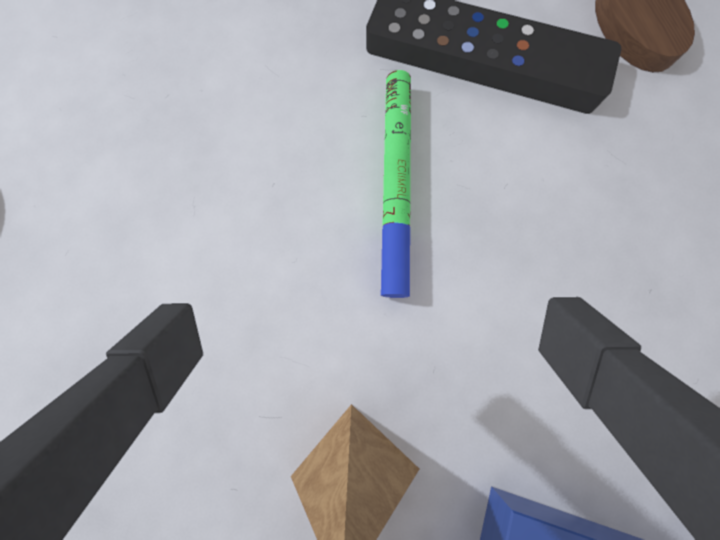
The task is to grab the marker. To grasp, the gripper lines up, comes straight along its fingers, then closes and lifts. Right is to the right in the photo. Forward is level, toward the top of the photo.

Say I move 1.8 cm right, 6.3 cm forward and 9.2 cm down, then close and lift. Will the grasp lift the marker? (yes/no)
yes

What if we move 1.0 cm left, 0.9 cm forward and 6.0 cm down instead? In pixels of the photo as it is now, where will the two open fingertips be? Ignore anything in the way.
[241, 315] and [452, 312]

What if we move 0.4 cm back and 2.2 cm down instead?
[227, 344] and [512, 340]

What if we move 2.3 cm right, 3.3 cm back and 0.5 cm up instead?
[268, 460] and [663, 458]

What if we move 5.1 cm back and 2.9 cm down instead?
[225, 486] and [516, 485]
